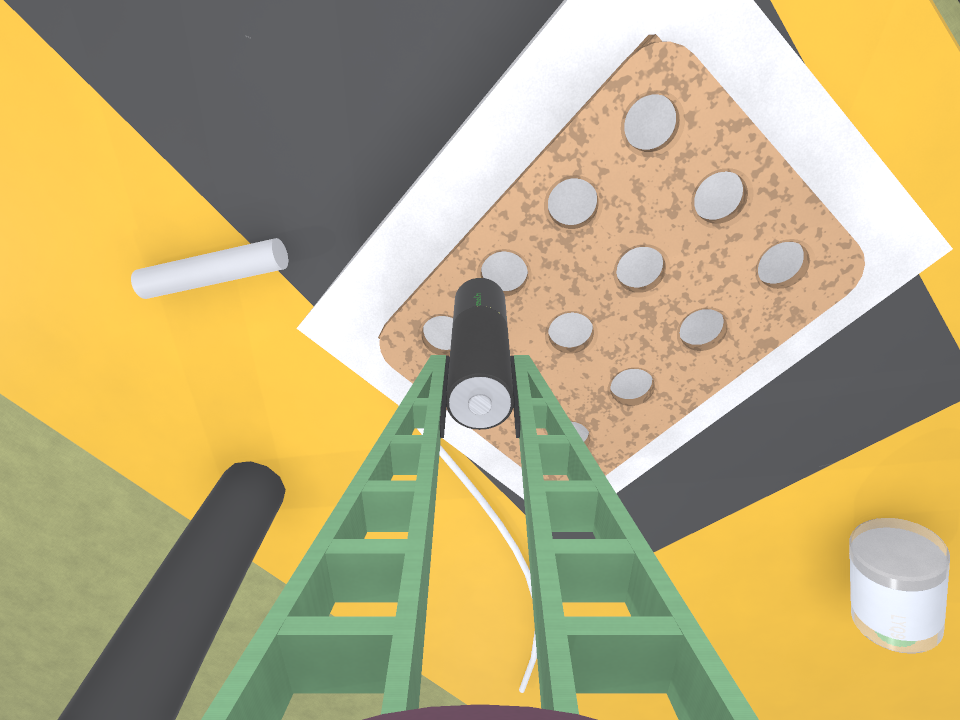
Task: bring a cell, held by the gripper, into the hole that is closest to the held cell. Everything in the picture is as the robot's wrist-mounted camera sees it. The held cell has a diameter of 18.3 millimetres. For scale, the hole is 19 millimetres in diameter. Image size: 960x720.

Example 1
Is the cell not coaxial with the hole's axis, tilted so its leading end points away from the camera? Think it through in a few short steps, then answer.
If it were straight, the cell would be seen about 23° from end-on
It's seen about 25° from end-on
Its rear end leans 25 - 23 = 2° away from the camera, so its leading end points towards the camera
=> No
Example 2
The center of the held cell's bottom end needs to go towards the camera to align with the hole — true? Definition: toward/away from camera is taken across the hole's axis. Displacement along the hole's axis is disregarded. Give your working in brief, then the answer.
Leading end at (480, 300), hole at (504, 275)
Gap along the axis ≈ 25.9 mm
Pushed straight in, it lands at (484, 275)
Its miss has a component of 2.6 px away from the camera
Scale that way ≈ 2.37 px/mm
Offset = 2.6 / 2.37 = 1.1 mm
=> Yes
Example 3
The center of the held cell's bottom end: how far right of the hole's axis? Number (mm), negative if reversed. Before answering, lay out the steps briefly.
Leading end at (480, 300), hole at (504, 275)
Gap along the axis ≈ 25.9 mm
Pushed straight in, it lands at (484, 275)
Its miss has a component of 19.4 px left
Scale that way ≈ 2.51 px/mm
Offset = 19.4 / 2.51 = 7.7 mm
=> -7.7
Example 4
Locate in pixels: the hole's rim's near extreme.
(507, 253)
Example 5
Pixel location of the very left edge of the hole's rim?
(480, 272)
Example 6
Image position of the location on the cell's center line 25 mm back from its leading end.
(480, 333)
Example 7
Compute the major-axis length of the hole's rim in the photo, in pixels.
47
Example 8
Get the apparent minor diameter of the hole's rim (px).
45
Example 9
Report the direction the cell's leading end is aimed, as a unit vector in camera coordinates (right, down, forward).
[0.00, -0.51, 0.86]
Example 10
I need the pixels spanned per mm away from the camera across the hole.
2.4
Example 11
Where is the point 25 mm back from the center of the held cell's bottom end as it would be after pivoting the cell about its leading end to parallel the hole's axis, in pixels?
(474, 330)
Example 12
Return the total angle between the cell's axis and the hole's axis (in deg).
4
